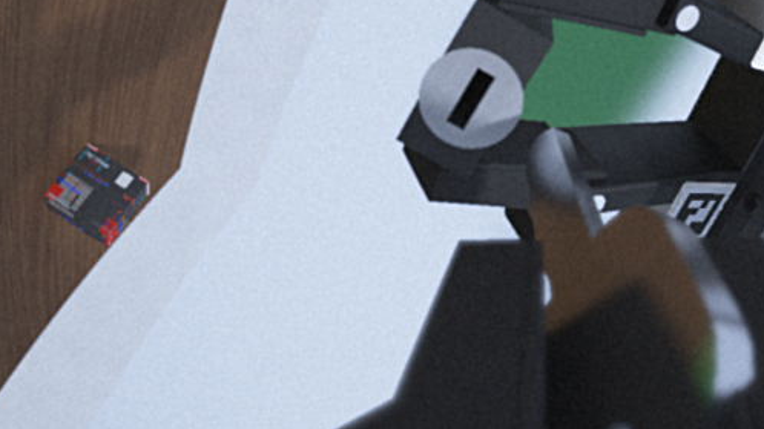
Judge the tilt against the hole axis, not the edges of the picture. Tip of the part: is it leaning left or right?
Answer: Left.
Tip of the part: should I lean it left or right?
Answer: Right.
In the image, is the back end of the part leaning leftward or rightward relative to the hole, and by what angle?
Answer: Rightward, 10°
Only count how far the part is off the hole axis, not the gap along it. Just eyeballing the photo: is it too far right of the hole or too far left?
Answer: It's too far right.
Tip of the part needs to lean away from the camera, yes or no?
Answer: Yes
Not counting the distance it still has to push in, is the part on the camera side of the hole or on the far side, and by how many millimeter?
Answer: On the far side, 4.2 mm.
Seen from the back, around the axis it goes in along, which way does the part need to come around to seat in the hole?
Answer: Clockwise
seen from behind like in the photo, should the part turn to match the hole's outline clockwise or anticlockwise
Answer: clockwise
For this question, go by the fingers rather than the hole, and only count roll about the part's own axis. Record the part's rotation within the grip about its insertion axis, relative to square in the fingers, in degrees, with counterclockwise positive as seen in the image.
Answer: -31°
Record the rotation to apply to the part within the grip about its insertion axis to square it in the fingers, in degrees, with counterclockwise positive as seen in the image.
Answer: +31°
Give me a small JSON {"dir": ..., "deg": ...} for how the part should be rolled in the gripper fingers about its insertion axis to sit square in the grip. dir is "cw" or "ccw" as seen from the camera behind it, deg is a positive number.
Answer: {"dir": "ccw", "deg": 31}
